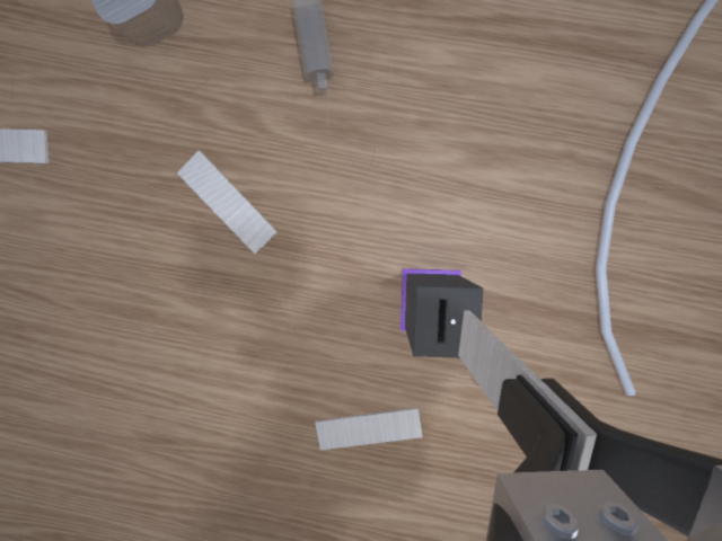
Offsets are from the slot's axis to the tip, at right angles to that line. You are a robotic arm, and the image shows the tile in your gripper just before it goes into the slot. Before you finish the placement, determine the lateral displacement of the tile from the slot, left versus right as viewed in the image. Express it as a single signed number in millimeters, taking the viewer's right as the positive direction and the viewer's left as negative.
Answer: +4.3 mm

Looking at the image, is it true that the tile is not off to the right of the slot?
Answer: No

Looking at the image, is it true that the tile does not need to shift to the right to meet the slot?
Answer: Yes

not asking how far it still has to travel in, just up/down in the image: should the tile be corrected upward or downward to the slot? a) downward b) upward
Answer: a

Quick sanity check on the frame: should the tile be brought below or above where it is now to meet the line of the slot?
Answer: Below

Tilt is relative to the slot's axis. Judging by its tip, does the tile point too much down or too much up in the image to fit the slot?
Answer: up

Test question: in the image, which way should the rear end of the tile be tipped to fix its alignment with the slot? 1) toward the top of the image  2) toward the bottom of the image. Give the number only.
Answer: 1

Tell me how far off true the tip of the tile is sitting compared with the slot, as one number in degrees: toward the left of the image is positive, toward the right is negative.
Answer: 7°
